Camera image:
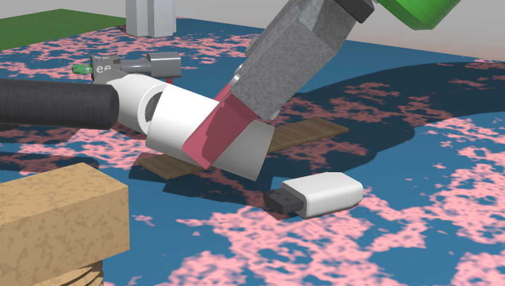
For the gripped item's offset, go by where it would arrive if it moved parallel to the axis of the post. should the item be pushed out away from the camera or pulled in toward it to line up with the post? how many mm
pulled in toward the camera, 8.5 mm
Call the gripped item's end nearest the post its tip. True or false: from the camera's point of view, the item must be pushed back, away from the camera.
False
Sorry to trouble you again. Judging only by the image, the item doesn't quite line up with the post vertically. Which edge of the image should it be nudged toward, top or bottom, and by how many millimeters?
Top, 1.9 mm
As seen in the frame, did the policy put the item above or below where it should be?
Below
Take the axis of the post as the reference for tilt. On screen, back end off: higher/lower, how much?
Lower, 16°
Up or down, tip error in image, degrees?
Up 16°
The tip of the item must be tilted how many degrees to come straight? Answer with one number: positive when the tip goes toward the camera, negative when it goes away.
-6°
